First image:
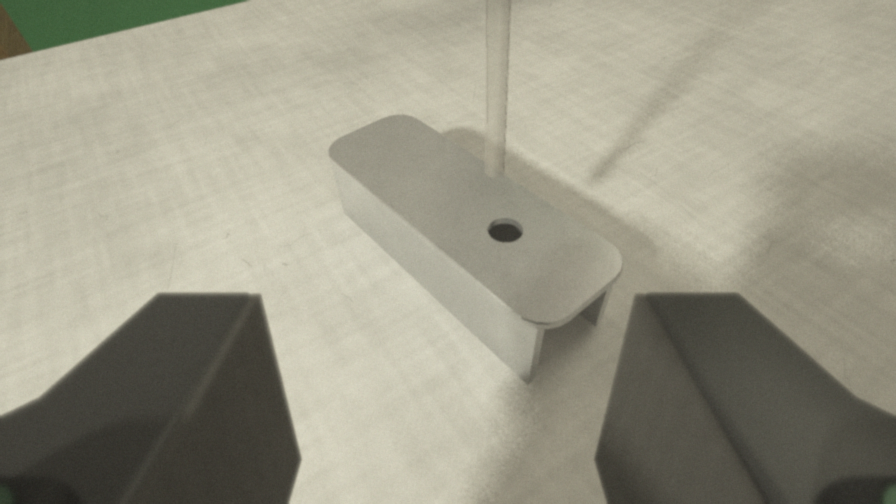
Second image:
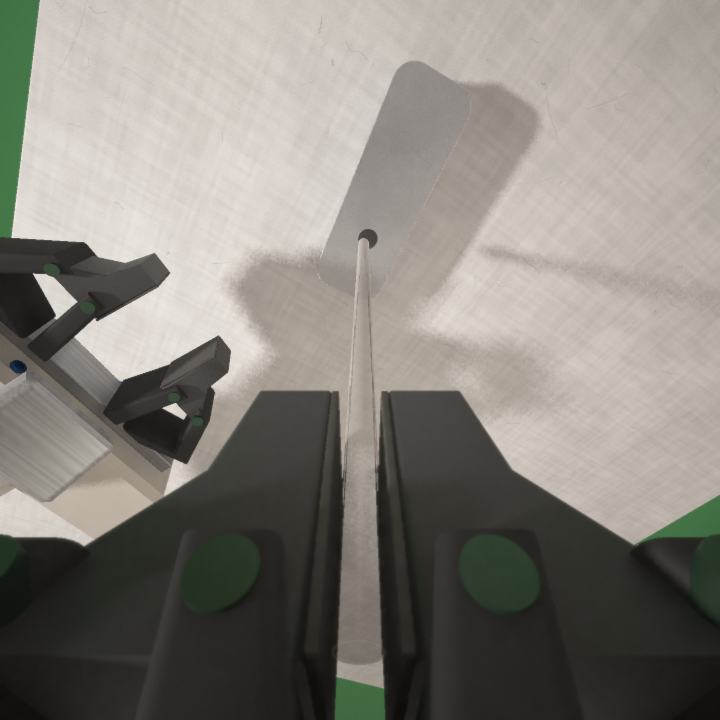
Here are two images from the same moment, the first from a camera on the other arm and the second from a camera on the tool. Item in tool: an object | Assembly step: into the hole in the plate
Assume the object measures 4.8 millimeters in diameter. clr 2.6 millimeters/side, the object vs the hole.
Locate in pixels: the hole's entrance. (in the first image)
[505, 230]
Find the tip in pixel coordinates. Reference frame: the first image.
[495, 171]
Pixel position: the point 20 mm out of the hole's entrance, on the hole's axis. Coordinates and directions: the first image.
[509, 173]
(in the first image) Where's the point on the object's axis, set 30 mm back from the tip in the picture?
[497, 54]
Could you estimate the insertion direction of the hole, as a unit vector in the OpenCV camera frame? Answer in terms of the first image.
[0.03, 0.69, 0.73]
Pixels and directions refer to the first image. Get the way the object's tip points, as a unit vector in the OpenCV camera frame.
[0.05, 0.68, 0.73]
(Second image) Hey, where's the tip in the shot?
[363, 243]
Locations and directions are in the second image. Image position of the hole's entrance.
[368, 239]
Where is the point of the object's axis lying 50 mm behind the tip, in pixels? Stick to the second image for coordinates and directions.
[363, 277]
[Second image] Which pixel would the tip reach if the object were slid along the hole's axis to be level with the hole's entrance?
[363, 233]
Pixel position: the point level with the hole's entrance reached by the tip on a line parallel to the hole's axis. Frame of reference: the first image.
[492, 232]
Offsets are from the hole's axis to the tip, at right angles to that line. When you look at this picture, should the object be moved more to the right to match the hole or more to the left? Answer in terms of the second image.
right
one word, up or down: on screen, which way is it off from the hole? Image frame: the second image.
up
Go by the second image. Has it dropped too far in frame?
No
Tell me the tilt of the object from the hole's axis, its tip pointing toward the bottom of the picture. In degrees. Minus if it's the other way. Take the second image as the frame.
1
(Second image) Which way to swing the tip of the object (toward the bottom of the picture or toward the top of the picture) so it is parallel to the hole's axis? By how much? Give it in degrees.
Up, 1°
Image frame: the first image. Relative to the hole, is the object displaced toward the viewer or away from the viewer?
Toward the viewer
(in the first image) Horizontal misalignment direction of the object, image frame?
left
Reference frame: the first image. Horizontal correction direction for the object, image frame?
right
